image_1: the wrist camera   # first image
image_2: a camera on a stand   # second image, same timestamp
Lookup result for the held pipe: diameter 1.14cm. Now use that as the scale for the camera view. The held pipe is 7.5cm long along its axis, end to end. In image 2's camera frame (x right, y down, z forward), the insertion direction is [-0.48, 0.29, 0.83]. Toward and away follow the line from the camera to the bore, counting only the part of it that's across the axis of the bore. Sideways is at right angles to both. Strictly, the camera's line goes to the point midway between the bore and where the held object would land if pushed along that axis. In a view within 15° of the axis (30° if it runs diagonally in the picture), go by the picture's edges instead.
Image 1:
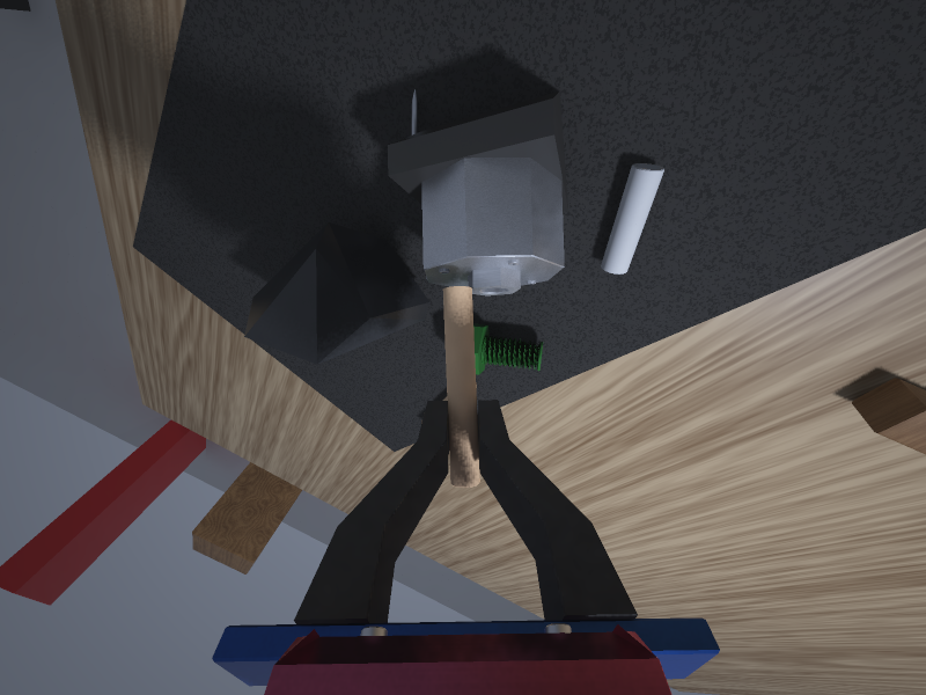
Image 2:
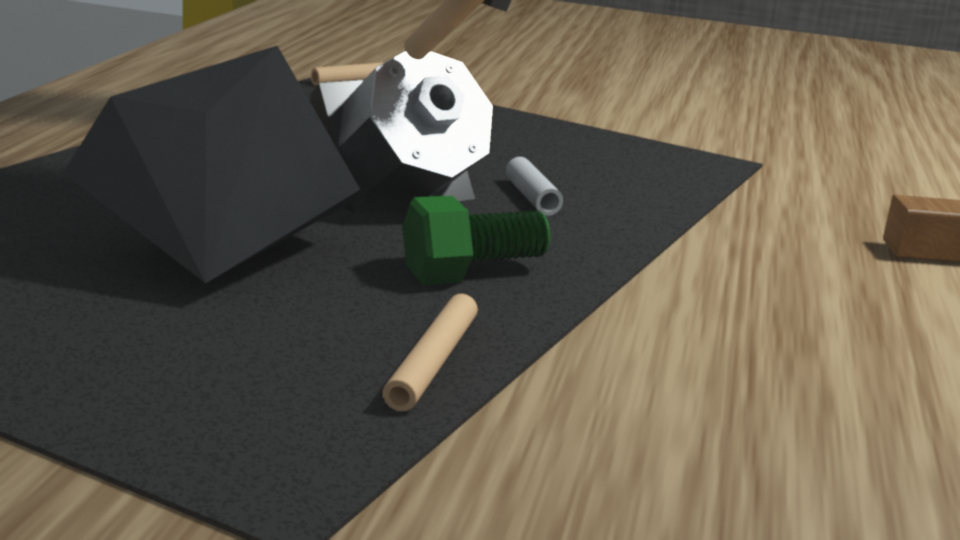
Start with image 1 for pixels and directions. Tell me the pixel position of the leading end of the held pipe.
(457, 289)
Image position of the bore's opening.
(493, 291)
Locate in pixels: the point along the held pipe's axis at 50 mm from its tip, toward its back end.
(462, 417)
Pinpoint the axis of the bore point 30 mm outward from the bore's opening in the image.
(495, 358)
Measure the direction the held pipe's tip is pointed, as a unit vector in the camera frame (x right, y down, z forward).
[-0.04, -1.00, 0.03]
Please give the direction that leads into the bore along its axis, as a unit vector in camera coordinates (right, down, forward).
[-0.02, -1.00, 0.03]
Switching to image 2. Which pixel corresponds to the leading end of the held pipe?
(415, 48)
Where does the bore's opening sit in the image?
(442, 97)
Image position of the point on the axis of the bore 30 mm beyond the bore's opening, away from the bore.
(473, 68)
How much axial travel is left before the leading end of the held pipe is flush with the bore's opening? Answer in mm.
2.5 mm
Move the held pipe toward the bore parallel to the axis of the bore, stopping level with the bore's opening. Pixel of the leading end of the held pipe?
(413, 50)
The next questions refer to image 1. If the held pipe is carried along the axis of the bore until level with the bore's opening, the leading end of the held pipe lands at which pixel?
(457, 282)
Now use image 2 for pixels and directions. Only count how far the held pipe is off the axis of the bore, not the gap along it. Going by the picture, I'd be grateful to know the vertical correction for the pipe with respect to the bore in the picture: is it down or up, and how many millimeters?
Down, 23.9 mm
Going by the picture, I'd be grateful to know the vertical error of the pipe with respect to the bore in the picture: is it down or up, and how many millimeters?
Up, 23.9 mm
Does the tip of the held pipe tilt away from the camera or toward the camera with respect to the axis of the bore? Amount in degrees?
Toward, 1°
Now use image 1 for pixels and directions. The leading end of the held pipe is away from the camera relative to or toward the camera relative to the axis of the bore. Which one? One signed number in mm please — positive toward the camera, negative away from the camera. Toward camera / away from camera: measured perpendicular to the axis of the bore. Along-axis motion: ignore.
+19.5
